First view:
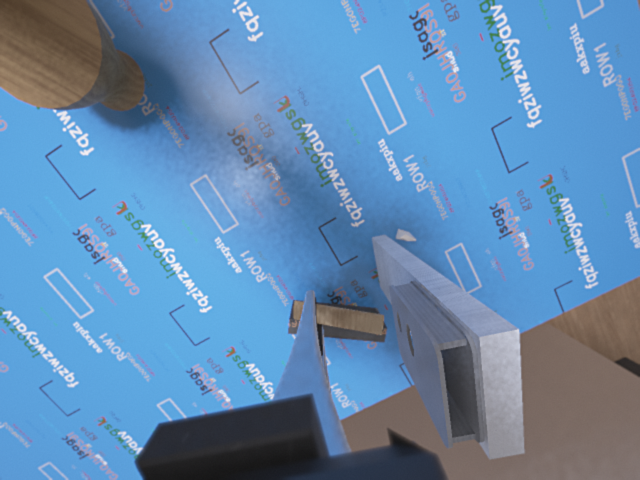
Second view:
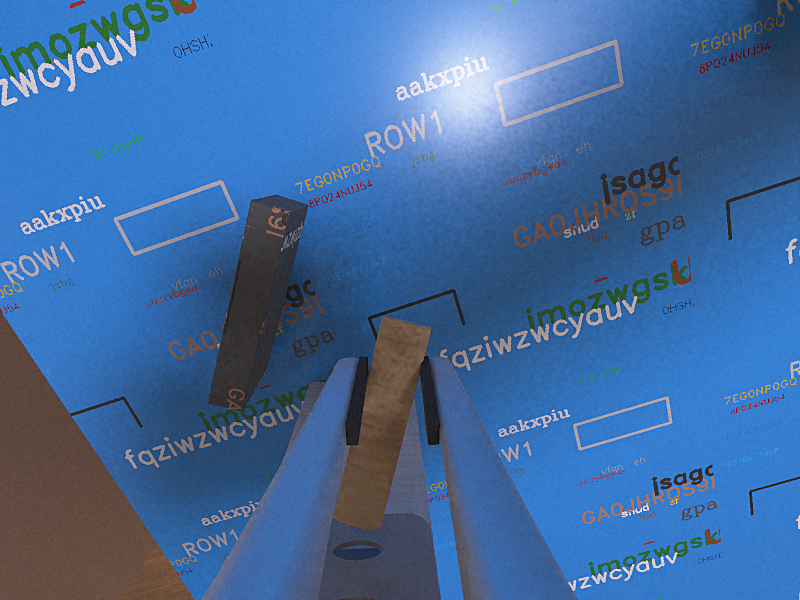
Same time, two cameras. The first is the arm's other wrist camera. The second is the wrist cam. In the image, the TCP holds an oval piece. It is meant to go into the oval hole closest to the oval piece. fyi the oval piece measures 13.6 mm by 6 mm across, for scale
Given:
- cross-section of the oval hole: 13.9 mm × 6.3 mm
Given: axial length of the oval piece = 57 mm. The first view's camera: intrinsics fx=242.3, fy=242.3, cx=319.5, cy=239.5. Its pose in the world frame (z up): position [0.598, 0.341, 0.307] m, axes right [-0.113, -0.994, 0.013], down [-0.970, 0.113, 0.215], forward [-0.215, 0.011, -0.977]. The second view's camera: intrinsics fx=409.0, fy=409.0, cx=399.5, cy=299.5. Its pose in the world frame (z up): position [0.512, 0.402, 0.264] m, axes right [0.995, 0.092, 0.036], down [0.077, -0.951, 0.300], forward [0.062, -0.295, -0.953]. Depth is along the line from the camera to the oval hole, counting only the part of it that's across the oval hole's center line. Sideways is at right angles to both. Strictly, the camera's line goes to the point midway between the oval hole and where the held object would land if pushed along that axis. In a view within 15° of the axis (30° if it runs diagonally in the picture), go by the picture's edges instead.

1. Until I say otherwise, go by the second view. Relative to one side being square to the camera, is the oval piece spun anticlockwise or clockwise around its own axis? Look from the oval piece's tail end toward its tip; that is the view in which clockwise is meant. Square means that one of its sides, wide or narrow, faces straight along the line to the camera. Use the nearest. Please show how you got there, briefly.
Across its tip, its midline runs from (333, 516) to (380, 526)
Square to the camera, that would run from (333, 515) to (380, 528)
So it's rolled about 5° anticlockwise
Final answer: anticlockwise
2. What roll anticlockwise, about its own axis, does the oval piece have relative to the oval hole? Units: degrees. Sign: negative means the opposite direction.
-2
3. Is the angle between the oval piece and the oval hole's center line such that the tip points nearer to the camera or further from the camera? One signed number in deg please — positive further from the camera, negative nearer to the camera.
-13
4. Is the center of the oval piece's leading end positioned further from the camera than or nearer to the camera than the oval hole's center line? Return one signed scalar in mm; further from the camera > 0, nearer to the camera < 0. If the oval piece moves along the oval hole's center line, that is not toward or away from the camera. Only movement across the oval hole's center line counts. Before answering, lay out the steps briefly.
The second view: tip at (356, 521), oval hole at (357, 550)
The first view: tip at (382, 325), oval hole at (399, 322)
Let g be the gap along the axis, d the offset away from the second view's camera, and s the offset to the right in the second view
s ≈ 0.1 mm
In the second view it looks 6.7 mm out along the axis: 0.66 g + 0.75 d = 6.7
In the first view it looks 9.8 mm out along the axis: 0.98 g + 0.17 d - 0.09 s = 9.8
Solving: g = 10.0 mm, d = 0.1 mm
Final answer: 0.1
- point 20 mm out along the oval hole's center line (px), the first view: (366, 328)
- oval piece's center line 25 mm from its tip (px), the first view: (342, 318)
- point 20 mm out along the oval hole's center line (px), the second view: (354, 492)
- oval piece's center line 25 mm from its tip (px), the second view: (378, 434)
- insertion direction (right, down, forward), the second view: [0.01, 0.95, 0.30]
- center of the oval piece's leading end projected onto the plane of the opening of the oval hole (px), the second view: (358, 549)
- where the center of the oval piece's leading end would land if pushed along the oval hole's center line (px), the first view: (399, 321)
